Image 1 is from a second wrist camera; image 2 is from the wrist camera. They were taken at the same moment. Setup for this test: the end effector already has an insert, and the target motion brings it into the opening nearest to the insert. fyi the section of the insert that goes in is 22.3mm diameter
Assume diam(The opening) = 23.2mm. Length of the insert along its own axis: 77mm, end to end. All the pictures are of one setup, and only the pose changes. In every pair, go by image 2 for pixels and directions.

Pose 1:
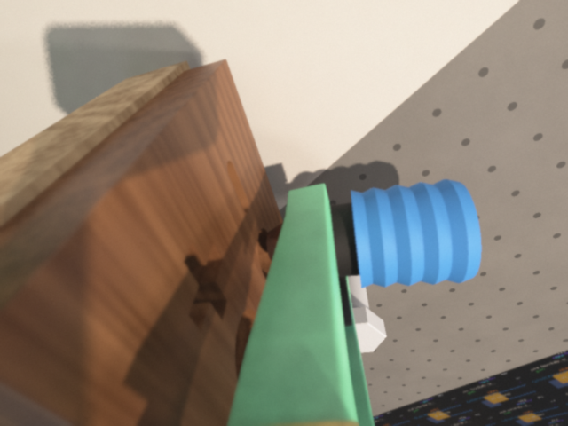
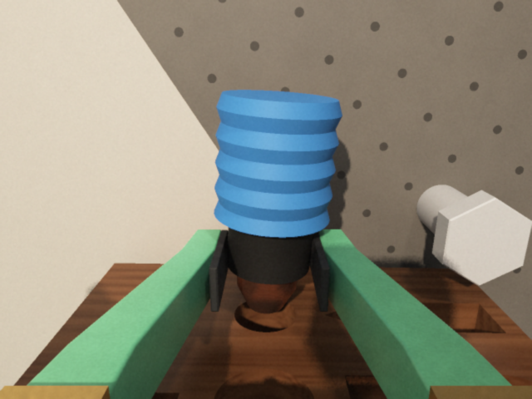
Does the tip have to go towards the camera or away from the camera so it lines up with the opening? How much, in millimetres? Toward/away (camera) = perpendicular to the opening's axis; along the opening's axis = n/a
towards, 4.9 mm

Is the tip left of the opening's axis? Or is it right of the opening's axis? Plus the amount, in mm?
left, 0.3 mm
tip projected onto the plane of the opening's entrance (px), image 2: [265, 307]
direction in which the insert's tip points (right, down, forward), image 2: [-0.07, 0.94, 0.33]
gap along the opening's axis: 1.5 mm

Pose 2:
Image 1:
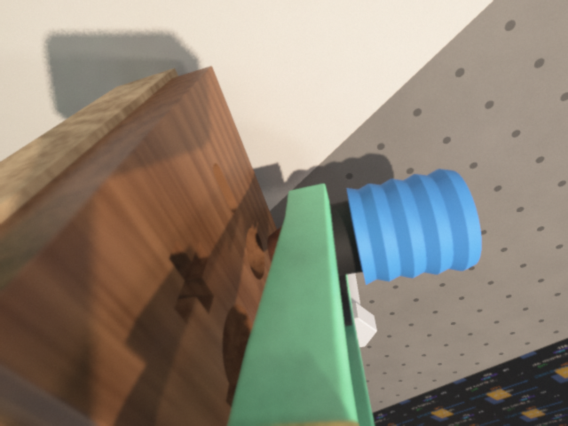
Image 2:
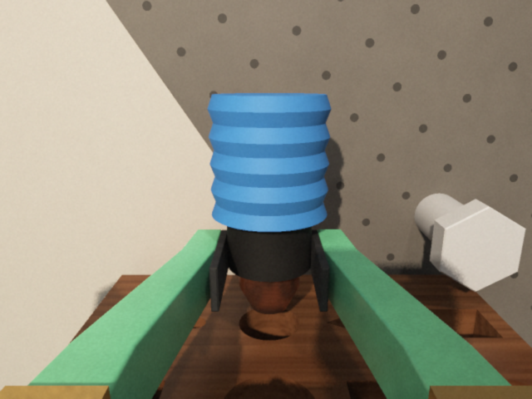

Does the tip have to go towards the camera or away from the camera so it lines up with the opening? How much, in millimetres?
0.0 mm

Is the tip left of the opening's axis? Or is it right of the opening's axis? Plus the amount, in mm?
0.0 mm
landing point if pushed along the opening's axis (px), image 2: [269, 322]
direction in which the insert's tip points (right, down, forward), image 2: [0.00, 0.96, 0.28]
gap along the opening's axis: 7.5 mm
